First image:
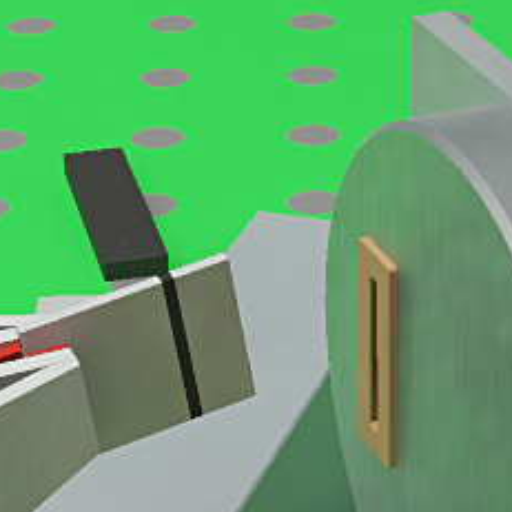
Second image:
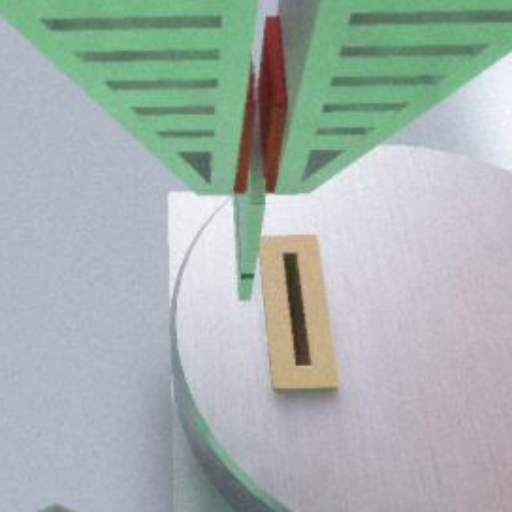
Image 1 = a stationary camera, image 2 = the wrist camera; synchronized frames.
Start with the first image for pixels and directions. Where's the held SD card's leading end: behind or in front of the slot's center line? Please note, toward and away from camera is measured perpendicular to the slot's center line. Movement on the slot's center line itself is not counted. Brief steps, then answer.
The first image: leading end at (240, 324), slot at (373, 354)
The second image: leading end at (240, 237), slot at (296, 306)
Let g be the gap along the axis, d the offset away from the first image's camera, and s the offset downward in the first image
s ≈ -8.3 mm
In the first image it looks 18.3 mm out along the axis: 0.94 g + 0.34 d = 18.3
In the second image it looks 10.1 mm out along the axis: 0.56 g - 0.57 d - 0.6 s = 10.1
Solving: g = 16.8 mm, d = 7.5 mm
So: behind

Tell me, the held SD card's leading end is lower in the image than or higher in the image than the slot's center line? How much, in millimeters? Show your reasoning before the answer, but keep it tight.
Leading end at (240, 324), slot at (373, 354)
Gap along the axis ≈ 16.8 mm
Pushed straight in, it lands at (345, 302)
Its miss has a component of 56.1 px toward the top of the picture
Scale that way ≈ 6.75 px/mm
Offset = 56.1 / 6.75 = 8.3 mm
So: 8.3 mm higher

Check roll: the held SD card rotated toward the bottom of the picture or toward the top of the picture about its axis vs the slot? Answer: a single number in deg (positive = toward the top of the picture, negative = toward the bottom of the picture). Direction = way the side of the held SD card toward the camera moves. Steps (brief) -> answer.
Across its leading end, its midline runs from (226, 255) to (253, 391)
Matched to the slot, that would run from (226, 255) to (254, 392)
So it's rolled about 0°
So: 0

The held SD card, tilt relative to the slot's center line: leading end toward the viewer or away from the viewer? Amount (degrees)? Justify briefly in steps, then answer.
If it were straight, the held SD card would be seen about 73° from end-on
It's seen about 77° from end-on
Its back end leans 77 - 73 = 4° away from the viewer, so its leading end points toward the viewer
So: 4 deg toward

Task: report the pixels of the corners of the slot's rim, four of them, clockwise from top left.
(369, 276), (376, 283), (377, 430), (369, 422)

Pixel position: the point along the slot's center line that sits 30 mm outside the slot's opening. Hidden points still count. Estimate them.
(179, 396)

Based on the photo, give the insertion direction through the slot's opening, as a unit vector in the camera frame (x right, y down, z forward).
[0.90, -0.14, 0.40]

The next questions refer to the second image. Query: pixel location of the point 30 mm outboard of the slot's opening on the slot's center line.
(312, 202)

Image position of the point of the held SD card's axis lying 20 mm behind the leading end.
(247, 175)

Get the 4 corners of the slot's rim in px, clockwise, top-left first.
(282, 253), (296, 252), (311, 365), (296, 365)

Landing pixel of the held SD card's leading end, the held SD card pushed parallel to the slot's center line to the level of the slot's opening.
(237, 292)

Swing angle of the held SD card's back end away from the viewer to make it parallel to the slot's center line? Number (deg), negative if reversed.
9

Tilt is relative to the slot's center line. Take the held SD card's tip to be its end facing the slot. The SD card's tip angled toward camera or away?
away
